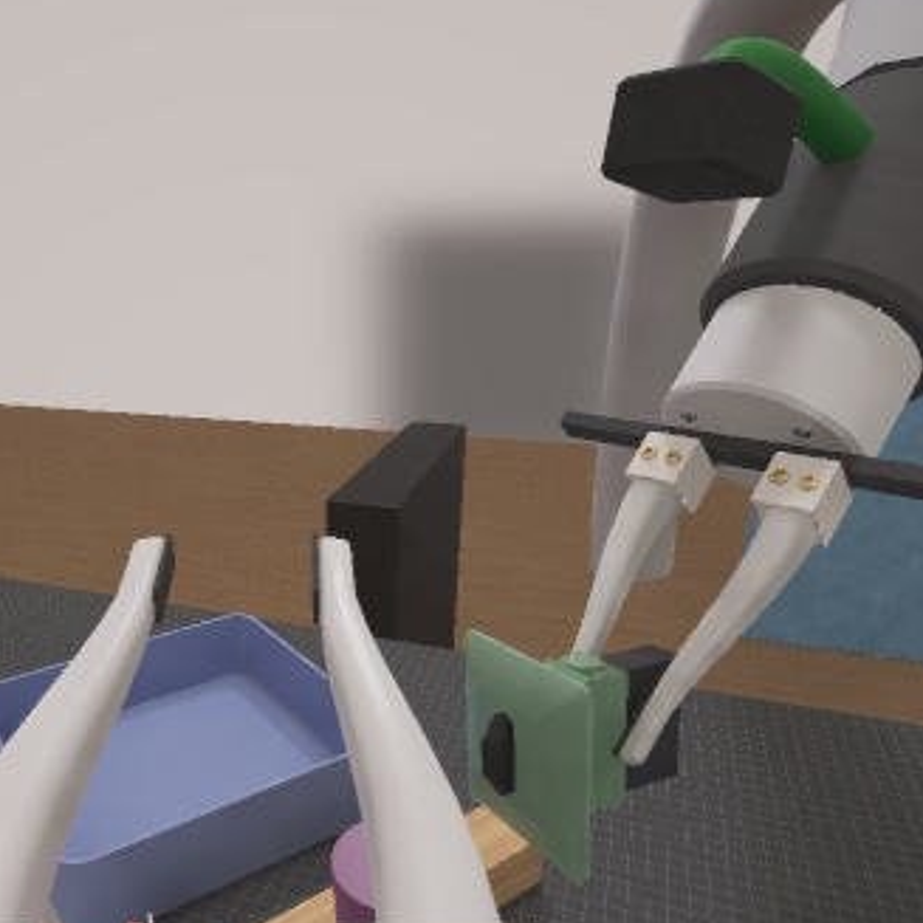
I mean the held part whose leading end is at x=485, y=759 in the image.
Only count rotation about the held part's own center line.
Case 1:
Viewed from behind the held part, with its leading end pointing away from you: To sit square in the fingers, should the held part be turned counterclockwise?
yes
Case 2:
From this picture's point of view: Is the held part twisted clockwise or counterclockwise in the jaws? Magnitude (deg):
counterclockwise, 7°
